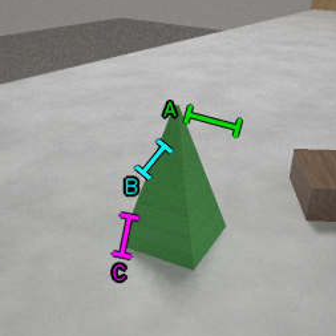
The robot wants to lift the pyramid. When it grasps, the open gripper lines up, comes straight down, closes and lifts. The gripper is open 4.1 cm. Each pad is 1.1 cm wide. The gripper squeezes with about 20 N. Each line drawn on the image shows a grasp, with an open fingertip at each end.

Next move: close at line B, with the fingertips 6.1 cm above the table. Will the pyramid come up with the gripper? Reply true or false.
true
